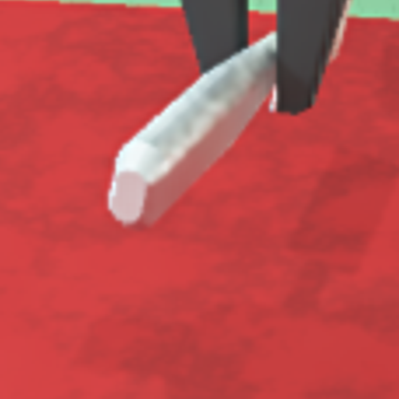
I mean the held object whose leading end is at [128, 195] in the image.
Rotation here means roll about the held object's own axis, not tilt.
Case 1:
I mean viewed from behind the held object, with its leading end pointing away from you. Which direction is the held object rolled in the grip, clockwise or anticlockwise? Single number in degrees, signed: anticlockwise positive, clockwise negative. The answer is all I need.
15
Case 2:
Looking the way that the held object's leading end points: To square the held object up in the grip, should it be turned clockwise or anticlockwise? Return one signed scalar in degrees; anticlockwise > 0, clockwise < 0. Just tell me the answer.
-15
